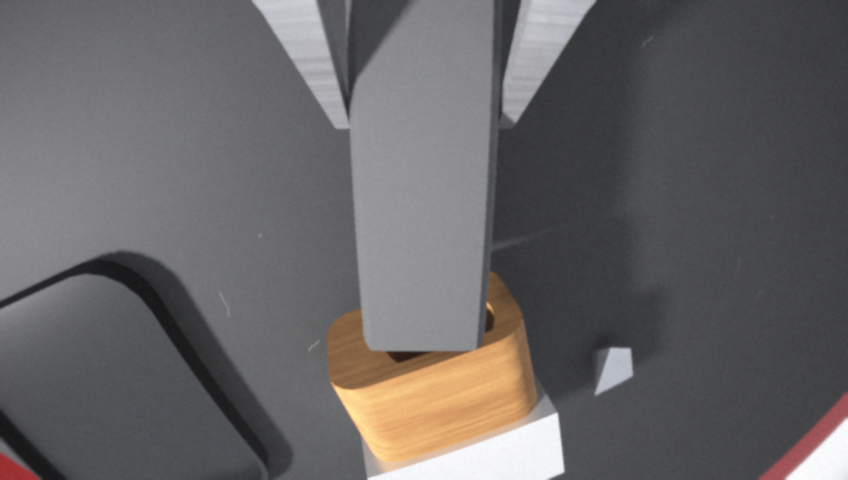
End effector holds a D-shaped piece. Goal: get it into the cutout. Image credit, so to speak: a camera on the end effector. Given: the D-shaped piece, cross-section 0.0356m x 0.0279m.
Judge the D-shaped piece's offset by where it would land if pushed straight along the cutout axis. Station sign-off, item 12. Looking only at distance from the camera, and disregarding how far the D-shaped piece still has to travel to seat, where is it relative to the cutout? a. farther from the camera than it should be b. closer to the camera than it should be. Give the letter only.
b

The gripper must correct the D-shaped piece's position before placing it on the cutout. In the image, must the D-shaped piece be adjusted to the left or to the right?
To the right

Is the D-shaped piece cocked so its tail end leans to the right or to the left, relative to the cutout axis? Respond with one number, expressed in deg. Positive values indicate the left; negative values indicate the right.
-16

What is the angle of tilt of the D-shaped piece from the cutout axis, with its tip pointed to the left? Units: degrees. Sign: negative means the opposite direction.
16

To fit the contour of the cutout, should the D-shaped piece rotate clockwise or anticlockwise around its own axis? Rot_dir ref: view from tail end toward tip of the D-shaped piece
anticlockwise

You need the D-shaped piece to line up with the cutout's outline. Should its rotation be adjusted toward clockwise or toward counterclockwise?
It should be adjusted toward counterclockwise.

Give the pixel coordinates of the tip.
x=423, y=329

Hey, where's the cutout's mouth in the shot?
x=437, y=326

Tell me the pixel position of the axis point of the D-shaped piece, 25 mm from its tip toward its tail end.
x=423, y=254

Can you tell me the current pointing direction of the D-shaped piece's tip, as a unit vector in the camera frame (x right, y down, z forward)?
[0.00, 0.90, 0.44]

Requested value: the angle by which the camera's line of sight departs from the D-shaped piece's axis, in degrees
53

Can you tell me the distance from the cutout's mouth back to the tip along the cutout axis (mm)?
6.0

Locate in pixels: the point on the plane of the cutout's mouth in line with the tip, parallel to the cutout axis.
x=429, y=343
